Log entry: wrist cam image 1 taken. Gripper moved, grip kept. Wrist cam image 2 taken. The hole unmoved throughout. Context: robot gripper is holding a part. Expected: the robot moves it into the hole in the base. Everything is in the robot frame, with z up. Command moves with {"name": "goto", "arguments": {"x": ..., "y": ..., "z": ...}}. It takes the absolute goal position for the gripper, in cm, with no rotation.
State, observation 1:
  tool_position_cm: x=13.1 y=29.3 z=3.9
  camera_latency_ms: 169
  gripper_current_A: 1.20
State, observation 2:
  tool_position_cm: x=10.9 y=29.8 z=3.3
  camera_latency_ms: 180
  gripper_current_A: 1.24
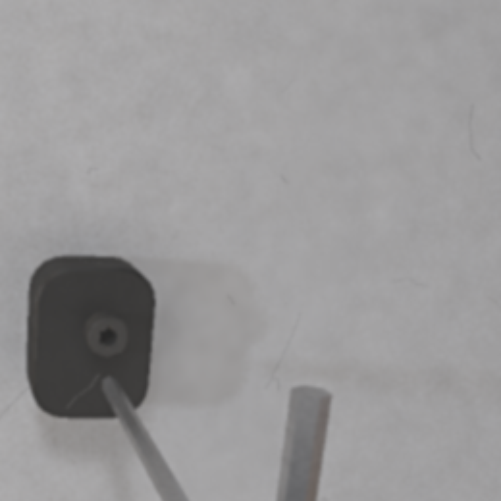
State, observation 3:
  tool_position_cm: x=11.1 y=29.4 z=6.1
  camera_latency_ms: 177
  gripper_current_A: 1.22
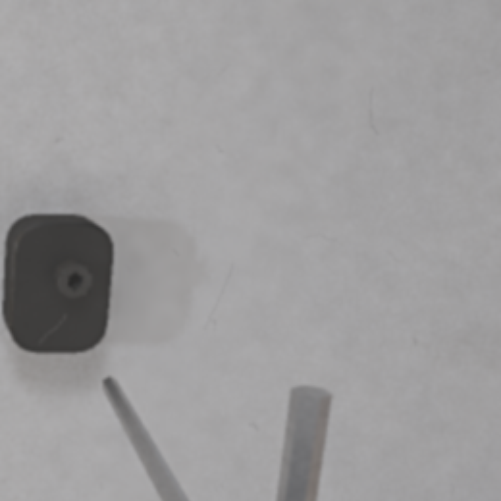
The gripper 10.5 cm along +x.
{"name": "goto", "arguments": {"x": 21.6, "y": 29.4, "z": 6.1}}
